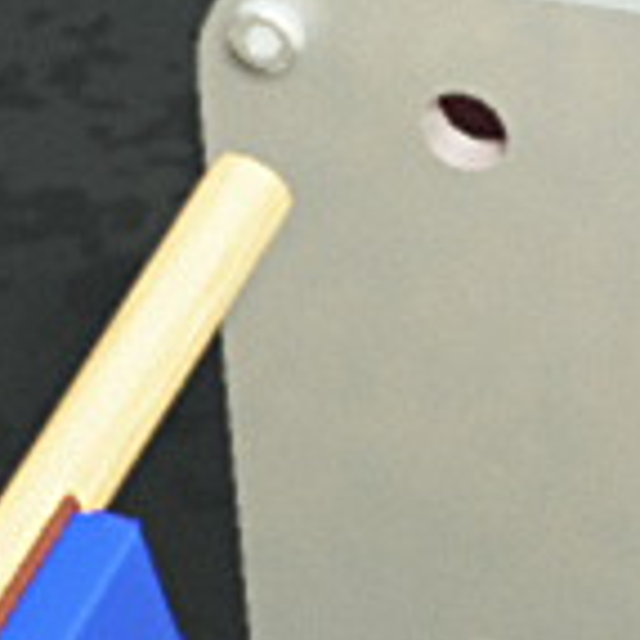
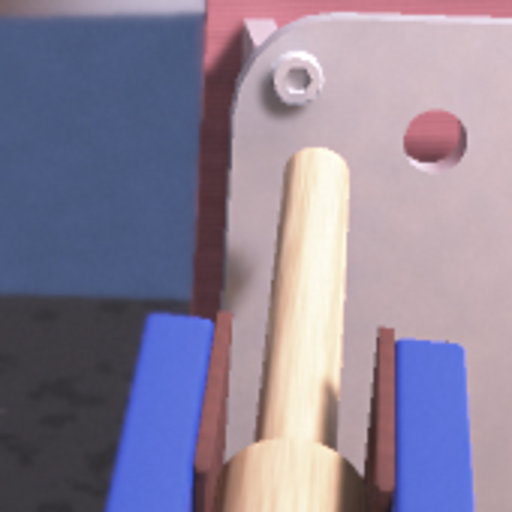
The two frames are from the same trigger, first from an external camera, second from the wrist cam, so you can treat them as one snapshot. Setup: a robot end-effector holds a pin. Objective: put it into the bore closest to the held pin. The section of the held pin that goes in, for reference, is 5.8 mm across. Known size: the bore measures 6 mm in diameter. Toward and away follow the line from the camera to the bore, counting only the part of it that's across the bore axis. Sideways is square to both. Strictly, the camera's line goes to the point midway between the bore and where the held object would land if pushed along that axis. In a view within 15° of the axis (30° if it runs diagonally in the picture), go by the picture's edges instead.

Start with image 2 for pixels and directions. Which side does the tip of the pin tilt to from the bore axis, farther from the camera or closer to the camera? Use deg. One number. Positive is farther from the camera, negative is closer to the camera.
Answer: -10

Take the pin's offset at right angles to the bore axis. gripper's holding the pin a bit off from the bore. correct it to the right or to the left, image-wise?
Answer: to the right

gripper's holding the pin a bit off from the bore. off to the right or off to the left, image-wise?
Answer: to the left

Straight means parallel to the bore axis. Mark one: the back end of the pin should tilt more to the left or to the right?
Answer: right

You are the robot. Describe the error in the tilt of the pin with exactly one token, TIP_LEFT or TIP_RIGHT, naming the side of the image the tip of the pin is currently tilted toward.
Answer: TIP_RIGHT
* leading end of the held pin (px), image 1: (251, 186)
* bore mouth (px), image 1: (464, 131)
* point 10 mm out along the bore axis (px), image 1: (413, 215)
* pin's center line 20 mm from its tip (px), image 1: (105, 418)
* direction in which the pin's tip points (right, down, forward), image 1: [0.47, -0.73, 0.49]
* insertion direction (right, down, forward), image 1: [0.38, -0.54, 0.75]
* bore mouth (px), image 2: (435, 141)
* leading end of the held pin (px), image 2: (316, 175)
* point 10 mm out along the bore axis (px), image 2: (458, 172)
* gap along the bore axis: 8 mm
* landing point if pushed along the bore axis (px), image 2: (305, 150)
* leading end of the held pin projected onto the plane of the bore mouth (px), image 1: (294, 119)
